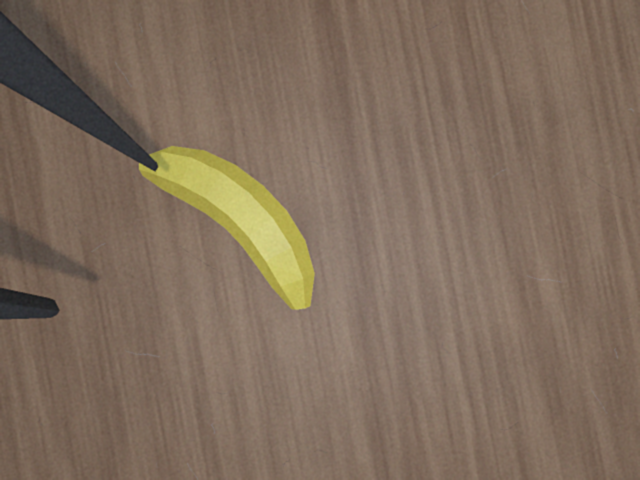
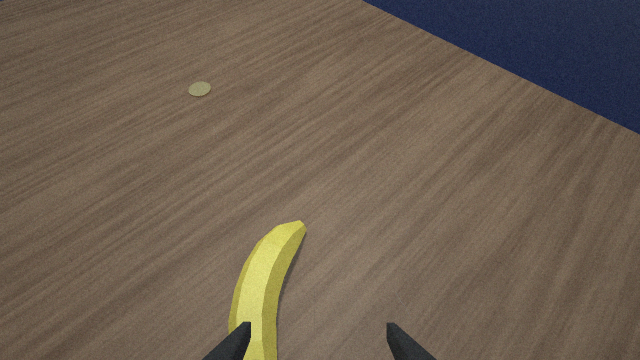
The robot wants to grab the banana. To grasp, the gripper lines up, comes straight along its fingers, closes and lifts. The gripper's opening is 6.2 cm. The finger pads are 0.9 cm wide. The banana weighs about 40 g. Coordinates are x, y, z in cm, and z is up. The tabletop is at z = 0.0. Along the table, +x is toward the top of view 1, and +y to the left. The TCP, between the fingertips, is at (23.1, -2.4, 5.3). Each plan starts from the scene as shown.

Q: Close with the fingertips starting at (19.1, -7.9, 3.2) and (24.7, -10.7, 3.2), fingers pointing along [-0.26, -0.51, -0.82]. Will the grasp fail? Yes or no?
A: Yes

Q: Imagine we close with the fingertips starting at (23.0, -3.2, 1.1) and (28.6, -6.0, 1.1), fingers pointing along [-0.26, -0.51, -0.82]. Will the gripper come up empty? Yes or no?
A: No

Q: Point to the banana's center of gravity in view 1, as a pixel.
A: (238, 213)

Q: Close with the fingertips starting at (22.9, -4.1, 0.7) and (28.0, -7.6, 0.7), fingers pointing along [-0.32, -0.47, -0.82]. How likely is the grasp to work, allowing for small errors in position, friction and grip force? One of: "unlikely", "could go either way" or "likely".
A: likely

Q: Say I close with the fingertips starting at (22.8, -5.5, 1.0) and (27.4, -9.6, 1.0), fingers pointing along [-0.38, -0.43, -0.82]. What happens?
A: It's held firmly, and lifts cleanly.

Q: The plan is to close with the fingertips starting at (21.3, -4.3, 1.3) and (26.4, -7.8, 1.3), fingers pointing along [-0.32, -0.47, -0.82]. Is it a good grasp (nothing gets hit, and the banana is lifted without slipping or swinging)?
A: Yes.

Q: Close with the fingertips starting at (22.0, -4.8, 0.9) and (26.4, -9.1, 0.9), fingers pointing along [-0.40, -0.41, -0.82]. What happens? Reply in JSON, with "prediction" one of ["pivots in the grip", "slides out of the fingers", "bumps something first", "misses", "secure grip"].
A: {"prediction": "secure grip"}
